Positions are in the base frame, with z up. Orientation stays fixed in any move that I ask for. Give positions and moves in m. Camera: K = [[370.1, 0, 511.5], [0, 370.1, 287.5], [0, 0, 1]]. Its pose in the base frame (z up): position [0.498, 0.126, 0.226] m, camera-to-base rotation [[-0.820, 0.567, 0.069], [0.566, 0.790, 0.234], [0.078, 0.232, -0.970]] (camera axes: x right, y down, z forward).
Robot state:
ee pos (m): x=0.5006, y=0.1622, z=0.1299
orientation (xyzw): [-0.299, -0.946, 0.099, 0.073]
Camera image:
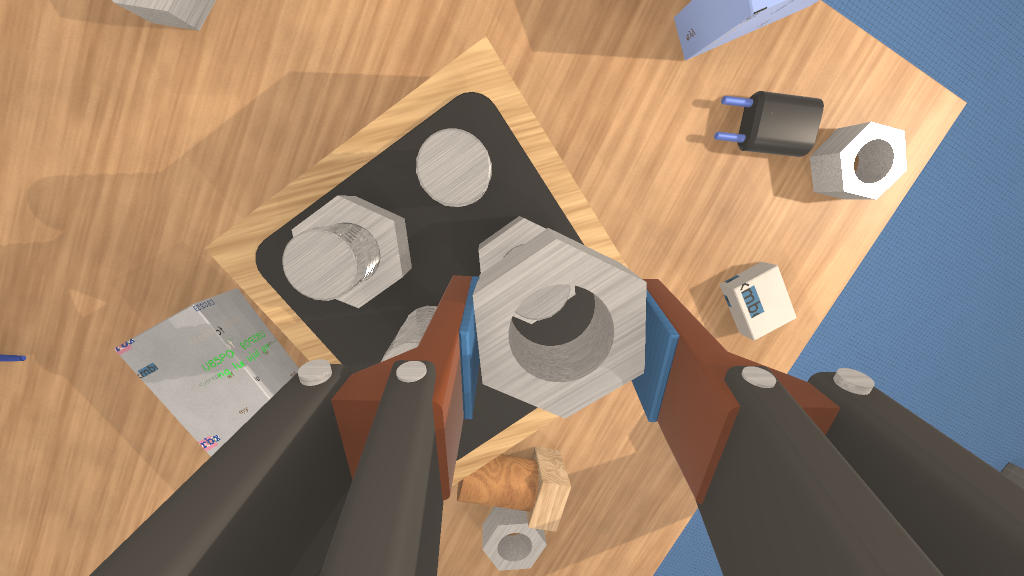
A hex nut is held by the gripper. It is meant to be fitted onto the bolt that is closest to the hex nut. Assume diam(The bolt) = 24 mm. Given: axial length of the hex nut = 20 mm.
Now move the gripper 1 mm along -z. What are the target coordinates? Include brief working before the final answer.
Now at x=0.5006, y=0.1622, z=0.1299
Move by x=0.0000, y=0.0000, z=-0.0010
x: 0.5006 + 0.0000 = 0.5006
y: 0.1622 + 0.0000 = 0.1622
z: 0.1299 - 0.0010 = 0.1289
Final answer: x=0.5006, y=0.1622, z=0.1289

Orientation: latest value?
[-0.299, -0.946, 0.099, 0.073]

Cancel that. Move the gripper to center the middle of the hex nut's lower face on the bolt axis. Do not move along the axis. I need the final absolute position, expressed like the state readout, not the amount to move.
x=0.5013, y=0.1616, z=0.1299
